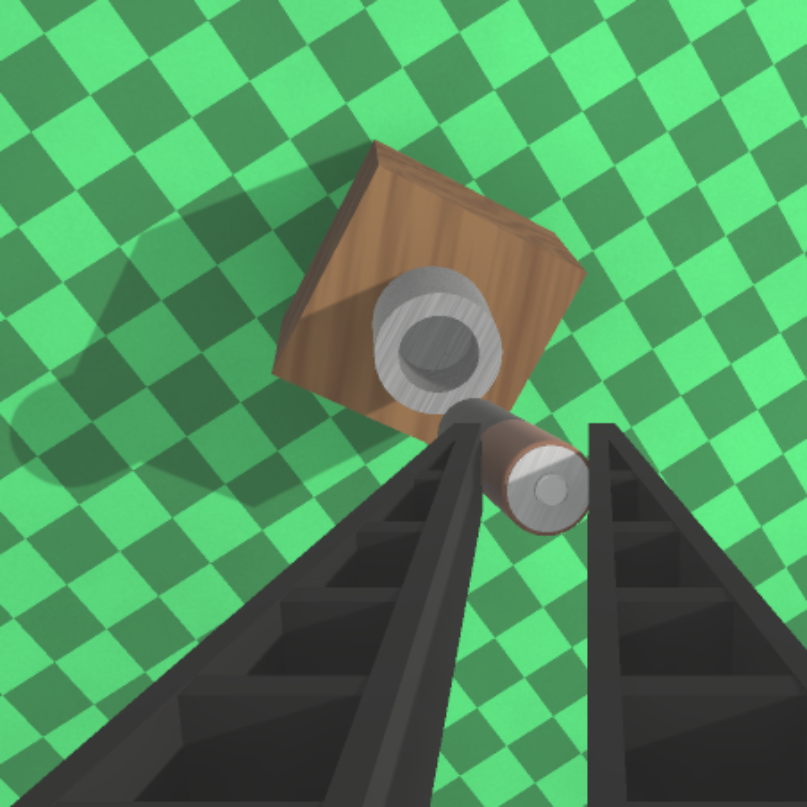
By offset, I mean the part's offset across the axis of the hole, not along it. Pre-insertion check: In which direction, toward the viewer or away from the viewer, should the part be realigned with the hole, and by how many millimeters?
Toward the viewer, 4 mm
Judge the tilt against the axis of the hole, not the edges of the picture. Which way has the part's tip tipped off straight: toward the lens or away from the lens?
Away from the lens, by 11°.
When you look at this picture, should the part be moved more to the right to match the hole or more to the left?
left
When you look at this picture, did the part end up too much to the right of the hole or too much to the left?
right
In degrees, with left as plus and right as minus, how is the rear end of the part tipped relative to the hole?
-8°
